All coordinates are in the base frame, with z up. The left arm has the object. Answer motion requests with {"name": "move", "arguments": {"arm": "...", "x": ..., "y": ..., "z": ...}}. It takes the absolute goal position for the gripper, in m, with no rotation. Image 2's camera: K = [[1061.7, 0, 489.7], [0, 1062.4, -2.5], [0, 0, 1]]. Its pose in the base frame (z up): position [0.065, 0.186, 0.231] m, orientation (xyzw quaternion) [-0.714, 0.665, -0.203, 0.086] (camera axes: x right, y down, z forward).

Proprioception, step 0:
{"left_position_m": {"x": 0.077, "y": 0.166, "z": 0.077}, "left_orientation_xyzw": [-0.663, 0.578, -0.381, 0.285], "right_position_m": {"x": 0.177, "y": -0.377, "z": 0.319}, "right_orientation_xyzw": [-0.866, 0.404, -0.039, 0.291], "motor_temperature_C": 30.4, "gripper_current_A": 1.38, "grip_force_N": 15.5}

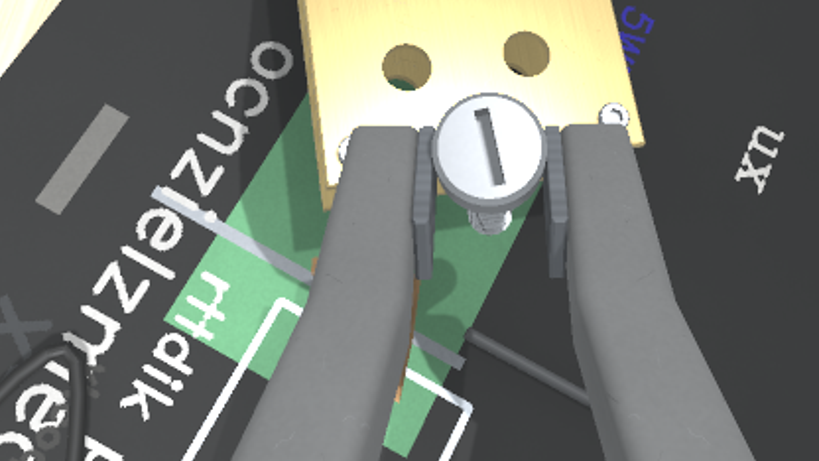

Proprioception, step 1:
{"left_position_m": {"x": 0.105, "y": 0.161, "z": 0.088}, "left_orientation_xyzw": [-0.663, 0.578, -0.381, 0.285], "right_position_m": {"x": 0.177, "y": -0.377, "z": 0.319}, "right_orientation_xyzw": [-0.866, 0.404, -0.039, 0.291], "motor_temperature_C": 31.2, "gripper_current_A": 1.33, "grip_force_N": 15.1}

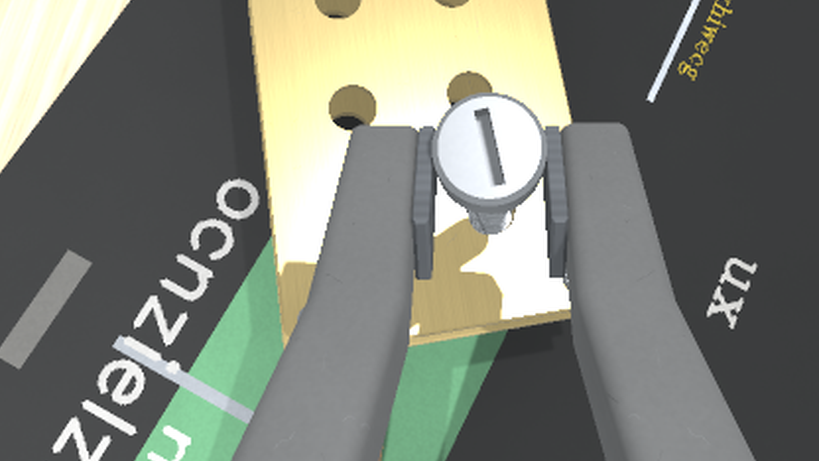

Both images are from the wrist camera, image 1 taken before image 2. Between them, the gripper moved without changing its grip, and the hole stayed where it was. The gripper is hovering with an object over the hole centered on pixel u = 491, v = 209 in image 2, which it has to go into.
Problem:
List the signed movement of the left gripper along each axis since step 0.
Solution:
{"x": 0.028, "y": -0.005, "z": 0.011}
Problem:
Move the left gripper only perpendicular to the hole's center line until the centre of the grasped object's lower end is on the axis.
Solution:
{"name": "move", "arguments": {"arm": "left", "x": 0.108, "y": 0.159, "z": 0.088}}
